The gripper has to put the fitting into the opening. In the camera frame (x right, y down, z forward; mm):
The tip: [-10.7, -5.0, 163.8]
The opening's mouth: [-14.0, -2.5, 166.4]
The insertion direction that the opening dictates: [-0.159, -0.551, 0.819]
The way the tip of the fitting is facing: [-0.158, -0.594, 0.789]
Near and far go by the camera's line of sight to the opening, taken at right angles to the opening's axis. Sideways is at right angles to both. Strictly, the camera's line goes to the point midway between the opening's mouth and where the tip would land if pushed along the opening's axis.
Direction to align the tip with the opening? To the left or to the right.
left
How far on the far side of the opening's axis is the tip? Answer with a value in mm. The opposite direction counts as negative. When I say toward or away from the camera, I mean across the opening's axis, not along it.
-3
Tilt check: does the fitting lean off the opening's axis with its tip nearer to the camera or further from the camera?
nearer
